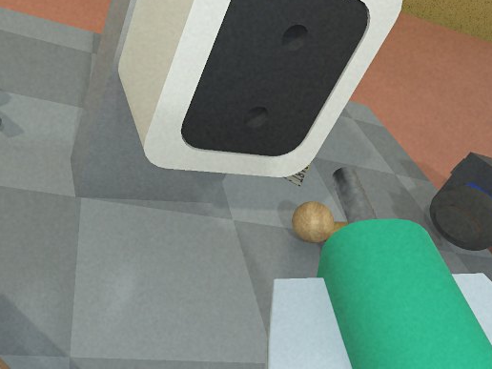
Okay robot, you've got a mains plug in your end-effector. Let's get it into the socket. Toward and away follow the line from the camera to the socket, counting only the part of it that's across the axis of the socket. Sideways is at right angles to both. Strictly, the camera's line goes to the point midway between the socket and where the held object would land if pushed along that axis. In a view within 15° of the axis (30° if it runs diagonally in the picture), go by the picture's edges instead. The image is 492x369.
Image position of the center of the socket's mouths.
[274, 79]
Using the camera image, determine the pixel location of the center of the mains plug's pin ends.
[335, 214]
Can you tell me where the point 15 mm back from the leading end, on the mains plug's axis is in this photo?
[358, 278]
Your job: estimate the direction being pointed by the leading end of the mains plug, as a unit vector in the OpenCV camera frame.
[-0.03, -0.56, 0.83]
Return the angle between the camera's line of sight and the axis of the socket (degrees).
41
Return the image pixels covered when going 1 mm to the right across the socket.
5.0
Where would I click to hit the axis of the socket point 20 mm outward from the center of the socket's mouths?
[321, 138]
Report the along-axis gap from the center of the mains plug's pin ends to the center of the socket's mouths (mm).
24.8
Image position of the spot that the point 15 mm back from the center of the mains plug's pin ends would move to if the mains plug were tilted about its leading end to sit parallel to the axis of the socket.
[381, 279]
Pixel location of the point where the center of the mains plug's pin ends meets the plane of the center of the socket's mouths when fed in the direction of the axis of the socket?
[280, 136]
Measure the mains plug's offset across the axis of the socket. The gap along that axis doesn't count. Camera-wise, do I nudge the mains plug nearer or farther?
nearer
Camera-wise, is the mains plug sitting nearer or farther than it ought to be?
farther
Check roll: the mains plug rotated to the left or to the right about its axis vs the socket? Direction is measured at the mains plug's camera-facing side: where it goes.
Left
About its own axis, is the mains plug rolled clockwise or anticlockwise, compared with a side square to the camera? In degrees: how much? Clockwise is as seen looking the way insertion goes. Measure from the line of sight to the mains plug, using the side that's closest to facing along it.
22° clockwise
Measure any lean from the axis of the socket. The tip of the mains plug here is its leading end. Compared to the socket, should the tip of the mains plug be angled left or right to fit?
Left.
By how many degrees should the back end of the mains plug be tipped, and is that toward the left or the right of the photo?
11°, toward the right.
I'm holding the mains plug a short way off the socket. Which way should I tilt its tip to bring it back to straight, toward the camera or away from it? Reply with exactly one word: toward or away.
toward
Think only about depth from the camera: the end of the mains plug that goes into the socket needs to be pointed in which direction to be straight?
Toward the camera
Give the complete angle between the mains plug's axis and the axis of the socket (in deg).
17
